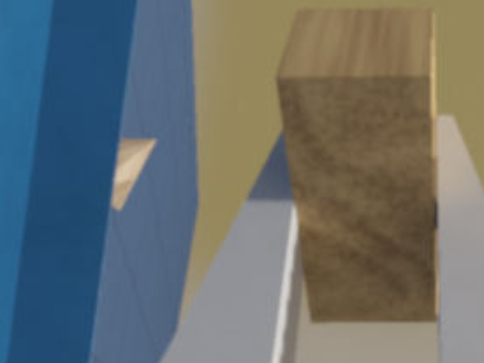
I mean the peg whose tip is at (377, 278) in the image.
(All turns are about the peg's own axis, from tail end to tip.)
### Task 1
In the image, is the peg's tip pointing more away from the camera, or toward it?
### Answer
Away

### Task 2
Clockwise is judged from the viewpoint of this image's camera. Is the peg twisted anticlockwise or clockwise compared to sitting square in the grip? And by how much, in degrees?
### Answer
Clockwise, 1 deg

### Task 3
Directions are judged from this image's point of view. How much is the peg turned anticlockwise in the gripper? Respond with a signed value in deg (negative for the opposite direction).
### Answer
-1

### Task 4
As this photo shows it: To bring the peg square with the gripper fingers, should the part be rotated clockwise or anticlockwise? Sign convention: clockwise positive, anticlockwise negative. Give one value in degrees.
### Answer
-1
